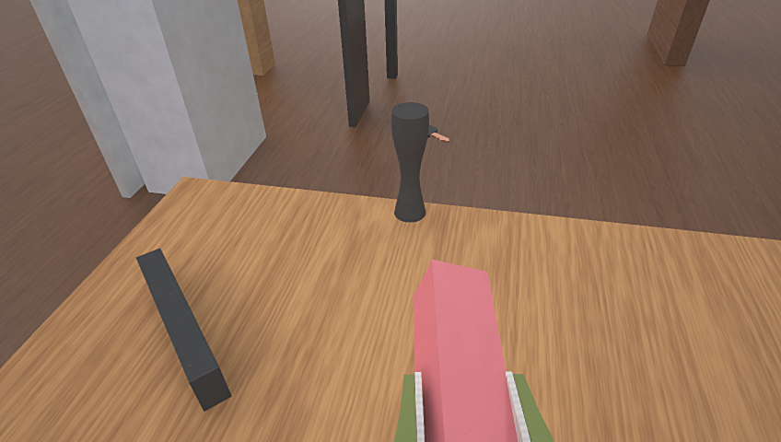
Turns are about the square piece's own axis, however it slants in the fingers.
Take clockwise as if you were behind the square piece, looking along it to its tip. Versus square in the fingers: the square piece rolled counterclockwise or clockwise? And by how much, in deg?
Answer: 18° clockwise

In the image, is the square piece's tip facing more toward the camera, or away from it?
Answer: away

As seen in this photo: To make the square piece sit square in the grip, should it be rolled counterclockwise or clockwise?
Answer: counterclockwise
